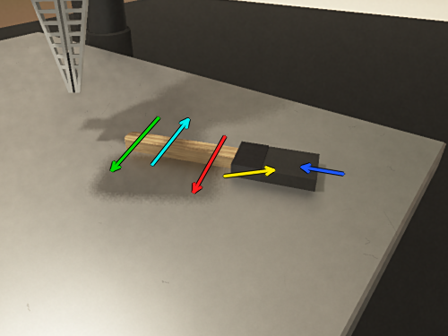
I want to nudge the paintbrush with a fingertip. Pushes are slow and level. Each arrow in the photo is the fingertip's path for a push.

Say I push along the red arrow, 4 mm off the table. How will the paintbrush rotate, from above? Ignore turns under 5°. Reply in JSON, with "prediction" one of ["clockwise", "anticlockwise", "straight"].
{"prediction": "anticlockwise"}
